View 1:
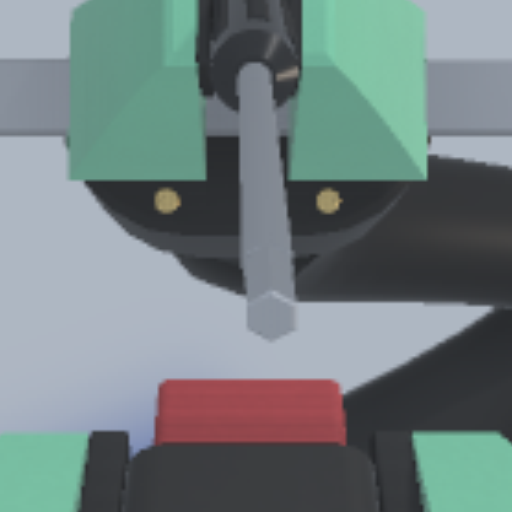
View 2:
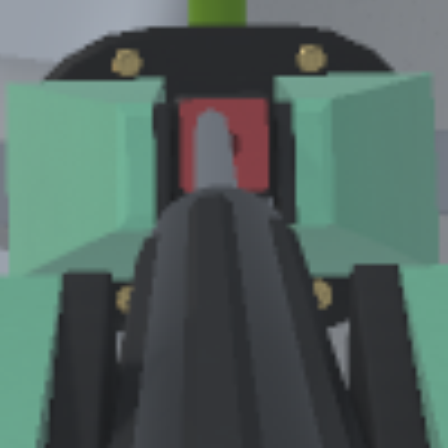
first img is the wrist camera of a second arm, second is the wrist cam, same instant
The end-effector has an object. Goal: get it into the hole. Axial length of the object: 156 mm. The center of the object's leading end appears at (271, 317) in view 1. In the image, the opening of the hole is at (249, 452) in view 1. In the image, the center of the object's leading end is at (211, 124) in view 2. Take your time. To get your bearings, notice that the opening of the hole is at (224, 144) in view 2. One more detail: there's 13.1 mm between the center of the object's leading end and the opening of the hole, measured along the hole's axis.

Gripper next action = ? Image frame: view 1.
Swing the object's back end 11° closer to the camera, pivoting on its tip. Shift the object 0.002 m left and 0.002 m farther from the camera. Then guide it straight in.
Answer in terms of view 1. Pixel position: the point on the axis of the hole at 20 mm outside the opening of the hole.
(247, 287)
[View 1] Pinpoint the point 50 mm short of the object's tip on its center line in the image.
(258, 135)
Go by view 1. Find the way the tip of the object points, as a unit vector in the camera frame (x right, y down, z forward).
[0.01, 0.37, -0.93]
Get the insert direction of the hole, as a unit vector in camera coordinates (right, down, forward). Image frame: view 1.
[0.00, 0.54, -0.84]
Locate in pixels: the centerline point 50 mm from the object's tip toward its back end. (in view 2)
(215, 192)
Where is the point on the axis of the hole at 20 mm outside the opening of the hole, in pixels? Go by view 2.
(225, 136)
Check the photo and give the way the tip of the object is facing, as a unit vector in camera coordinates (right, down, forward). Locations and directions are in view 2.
[-0.02, -0.08, 1.00]
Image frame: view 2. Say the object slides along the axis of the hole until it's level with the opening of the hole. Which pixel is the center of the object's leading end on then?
(211, 130)
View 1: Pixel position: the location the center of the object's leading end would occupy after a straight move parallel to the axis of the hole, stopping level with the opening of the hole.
(275, 430)
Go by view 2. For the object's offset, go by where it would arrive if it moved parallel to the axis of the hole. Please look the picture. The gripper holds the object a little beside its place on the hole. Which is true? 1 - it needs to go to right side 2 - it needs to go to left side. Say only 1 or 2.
1
